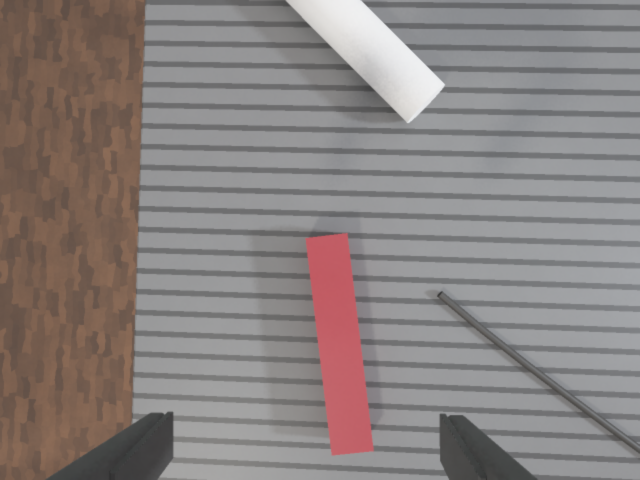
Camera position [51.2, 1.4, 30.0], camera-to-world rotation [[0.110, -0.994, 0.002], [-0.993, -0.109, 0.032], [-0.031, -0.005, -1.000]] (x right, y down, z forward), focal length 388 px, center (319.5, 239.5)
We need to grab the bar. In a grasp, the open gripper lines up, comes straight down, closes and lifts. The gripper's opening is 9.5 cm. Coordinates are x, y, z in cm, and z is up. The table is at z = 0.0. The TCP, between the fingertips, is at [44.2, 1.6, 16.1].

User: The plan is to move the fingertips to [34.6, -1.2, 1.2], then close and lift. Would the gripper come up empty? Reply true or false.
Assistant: true
